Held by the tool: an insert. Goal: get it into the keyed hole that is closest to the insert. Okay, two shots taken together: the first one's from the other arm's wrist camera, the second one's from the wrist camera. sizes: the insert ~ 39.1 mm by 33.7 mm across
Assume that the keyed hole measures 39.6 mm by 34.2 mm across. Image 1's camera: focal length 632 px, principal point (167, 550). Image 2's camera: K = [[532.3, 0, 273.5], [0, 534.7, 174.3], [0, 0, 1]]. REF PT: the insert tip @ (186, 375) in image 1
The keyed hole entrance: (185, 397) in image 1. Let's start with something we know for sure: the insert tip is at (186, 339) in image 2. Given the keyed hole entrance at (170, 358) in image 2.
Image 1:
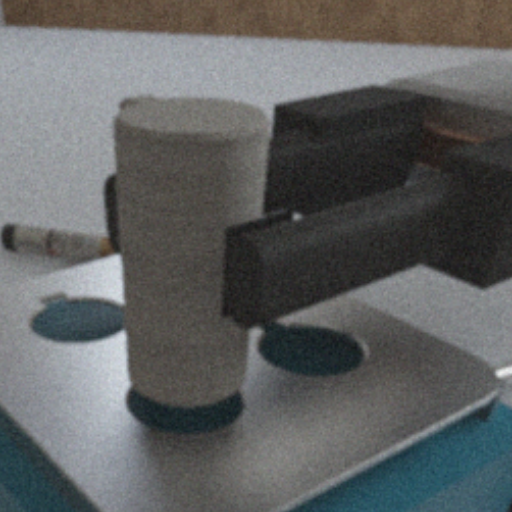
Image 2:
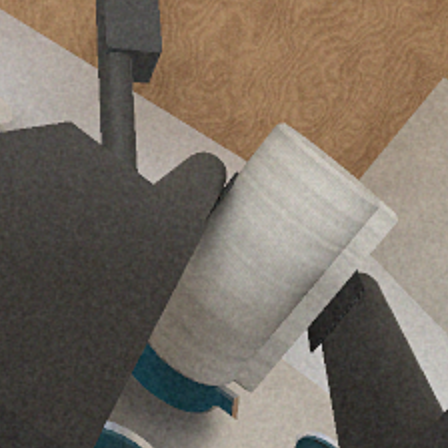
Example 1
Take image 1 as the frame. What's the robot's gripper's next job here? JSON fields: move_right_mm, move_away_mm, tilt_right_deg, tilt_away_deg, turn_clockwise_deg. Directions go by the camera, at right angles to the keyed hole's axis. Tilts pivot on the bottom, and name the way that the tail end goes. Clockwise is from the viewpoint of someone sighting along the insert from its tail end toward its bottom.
{"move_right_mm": -0.1, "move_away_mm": -0.1, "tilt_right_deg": 0, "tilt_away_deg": 0, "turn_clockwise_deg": 0}
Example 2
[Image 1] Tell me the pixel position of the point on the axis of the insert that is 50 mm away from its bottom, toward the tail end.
(190, 180)
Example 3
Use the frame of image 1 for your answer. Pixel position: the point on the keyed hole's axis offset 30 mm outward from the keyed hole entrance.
(187, 297)
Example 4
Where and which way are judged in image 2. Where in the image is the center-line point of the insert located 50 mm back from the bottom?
(300, 199)
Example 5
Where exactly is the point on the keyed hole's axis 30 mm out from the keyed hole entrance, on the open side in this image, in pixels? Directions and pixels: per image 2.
(236, 277)
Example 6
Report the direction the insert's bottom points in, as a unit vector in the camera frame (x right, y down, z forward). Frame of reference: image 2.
[-0.62, 0.77, 0.14]
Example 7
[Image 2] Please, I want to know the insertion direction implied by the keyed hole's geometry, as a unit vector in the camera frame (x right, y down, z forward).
[-0.62, 0.77, 0.14]
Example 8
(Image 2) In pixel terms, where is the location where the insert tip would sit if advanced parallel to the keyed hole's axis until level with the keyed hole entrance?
(170, 359)
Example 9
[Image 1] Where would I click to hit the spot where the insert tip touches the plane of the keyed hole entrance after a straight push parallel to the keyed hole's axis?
(186, 397)
